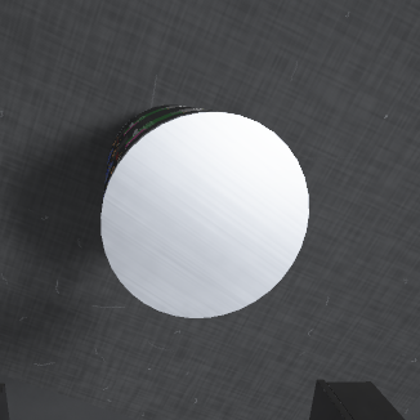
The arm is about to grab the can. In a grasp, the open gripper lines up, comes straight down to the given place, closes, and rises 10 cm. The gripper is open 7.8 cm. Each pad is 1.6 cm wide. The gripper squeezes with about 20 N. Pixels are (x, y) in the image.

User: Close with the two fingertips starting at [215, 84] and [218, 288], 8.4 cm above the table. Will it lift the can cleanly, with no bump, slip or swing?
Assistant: Yes.
